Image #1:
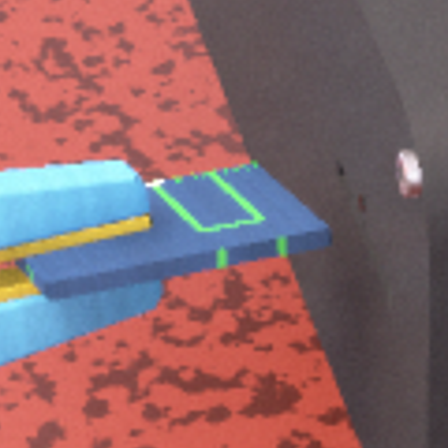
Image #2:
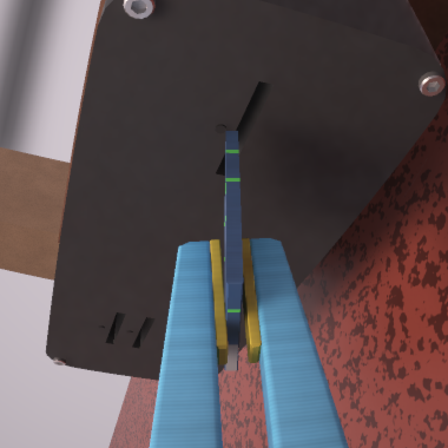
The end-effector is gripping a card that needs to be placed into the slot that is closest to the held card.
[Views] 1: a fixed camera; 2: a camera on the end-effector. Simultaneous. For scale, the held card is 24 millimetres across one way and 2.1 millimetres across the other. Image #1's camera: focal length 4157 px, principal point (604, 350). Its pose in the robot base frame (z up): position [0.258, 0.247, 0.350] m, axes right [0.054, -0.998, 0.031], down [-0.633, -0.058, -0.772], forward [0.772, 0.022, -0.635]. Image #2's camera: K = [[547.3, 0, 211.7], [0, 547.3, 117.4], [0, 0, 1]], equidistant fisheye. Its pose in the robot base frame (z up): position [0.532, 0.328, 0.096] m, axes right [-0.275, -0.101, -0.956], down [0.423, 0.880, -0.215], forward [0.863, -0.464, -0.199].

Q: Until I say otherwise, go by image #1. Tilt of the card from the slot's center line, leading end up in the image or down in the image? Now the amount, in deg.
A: 2° up

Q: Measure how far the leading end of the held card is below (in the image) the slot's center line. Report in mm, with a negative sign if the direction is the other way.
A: -4.3

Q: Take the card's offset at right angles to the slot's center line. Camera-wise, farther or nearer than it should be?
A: Farther

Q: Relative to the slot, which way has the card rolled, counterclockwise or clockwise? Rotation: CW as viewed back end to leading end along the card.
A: counterclockwise

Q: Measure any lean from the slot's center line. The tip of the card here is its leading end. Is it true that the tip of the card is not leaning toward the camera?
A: Yes

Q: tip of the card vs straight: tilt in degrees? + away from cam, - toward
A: +7°
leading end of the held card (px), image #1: (294, 203)
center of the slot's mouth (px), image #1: (364, 232)
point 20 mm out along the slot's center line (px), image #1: (185, 260)
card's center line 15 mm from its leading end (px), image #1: (165, 228)
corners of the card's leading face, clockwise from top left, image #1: (257, 162), (331, 227), (332, 245), (258, 179)
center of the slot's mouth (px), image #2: (242, 132)
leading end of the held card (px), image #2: (230, 182)
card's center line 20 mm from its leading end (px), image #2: (232, 268)
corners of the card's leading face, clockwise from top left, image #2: (225, 129), (238, 129), (235, 226), (224, 226)
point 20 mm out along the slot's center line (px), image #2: (247, 222)
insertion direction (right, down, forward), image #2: [0.00, -0.68, 0.73]
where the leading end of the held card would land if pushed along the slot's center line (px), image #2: (230, 157)
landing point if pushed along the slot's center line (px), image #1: (349, 194)
